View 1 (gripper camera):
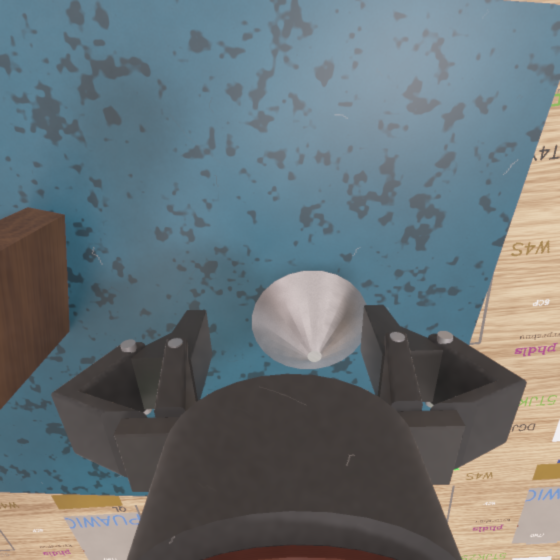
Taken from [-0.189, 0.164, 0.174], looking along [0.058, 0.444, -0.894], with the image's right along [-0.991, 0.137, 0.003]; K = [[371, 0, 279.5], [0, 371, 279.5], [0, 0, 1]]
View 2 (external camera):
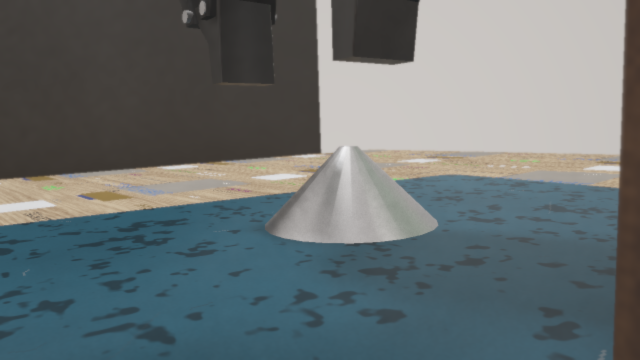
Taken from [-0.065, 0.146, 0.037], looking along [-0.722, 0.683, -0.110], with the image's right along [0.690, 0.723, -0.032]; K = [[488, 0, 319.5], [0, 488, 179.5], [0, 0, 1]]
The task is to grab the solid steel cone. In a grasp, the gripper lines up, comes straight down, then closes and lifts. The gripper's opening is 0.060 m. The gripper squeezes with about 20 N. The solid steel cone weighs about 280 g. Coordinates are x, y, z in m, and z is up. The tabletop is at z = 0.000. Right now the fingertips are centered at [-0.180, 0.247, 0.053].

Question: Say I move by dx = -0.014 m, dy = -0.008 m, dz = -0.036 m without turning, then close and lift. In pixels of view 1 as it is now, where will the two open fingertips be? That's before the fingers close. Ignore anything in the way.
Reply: [247, 270] and [375, 267]

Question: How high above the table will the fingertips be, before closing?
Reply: 0.017 m

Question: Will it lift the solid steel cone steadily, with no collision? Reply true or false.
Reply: false

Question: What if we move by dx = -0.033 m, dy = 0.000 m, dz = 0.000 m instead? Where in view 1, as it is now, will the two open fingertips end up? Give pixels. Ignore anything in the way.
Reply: [291, 323] and [446, 319]

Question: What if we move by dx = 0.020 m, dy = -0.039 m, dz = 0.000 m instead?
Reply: [130, 247] and [301, 242]

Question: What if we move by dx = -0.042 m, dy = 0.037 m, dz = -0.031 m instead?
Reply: [316, 348] and [435, 345]

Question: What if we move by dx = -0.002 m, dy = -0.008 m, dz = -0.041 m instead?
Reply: [224, 268] and [348, 265]
